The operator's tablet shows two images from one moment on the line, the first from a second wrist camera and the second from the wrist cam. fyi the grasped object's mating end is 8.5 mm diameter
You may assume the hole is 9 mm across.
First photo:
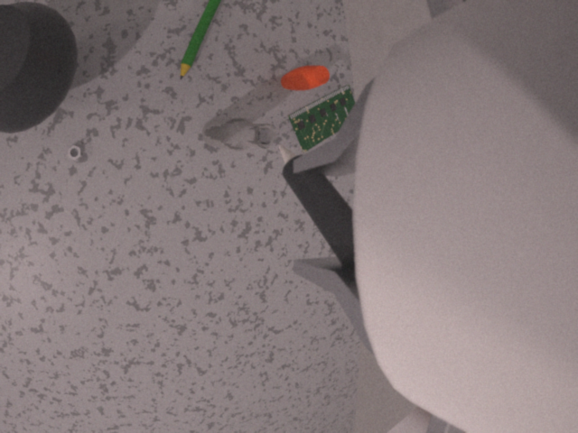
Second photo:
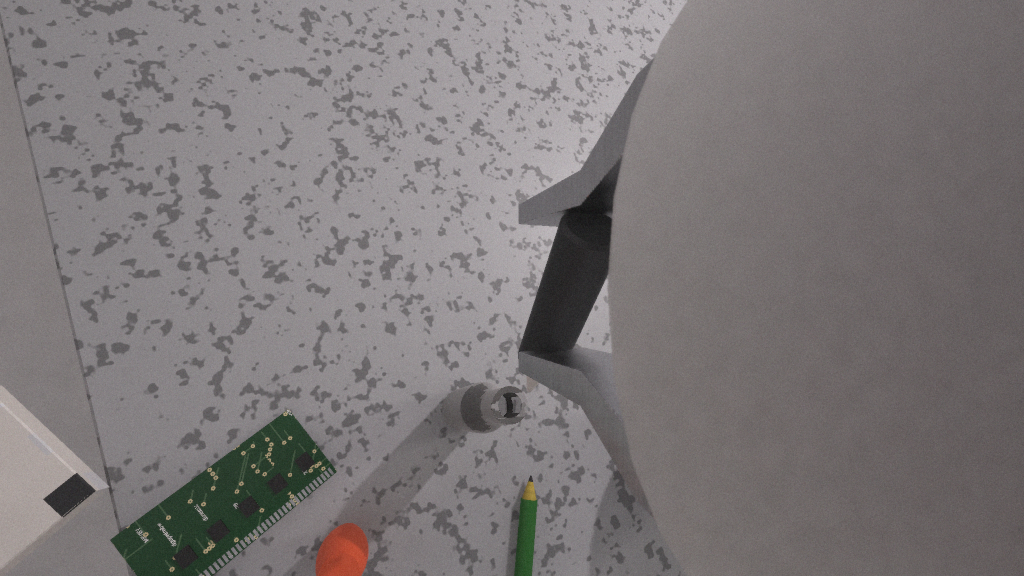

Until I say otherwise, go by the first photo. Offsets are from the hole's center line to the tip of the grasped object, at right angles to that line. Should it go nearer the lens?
No
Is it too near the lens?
Yes
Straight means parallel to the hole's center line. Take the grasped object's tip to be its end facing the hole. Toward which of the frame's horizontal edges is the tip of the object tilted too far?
Toward the top edge
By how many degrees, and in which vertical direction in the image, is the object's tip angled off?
28.0° up
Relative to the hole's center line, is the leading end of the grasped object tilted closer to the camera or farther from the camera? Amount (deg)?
2.0 degrees closer
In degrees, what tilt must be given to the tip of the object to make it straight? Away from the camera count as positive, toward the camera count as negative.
+2.0°
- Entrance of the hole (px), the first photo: [265, 136]
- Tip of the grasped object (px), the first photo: [280, 146]
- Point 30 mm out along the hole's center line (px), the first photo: [296, 138]
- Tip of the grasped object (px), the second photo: [528, 390]
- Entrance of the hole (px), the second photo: [510, 405]
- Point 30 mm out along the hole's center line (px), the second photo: [539, 402]
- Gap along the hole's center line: 18.8 mm
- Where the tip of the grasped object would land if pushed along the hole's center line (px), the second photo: [511, 393]
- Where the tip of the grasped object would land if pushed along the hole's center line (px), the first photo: [262, 143]
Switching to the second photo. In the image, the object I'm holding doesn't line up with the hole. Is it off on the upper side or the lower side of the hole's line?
upper
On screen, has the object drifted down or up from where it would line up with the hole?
Up
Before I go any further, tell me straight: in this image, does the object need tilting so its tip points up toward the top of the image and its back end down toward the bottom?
Yes
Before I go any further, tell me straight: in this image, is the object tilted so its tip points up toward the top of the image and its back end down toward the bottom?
No
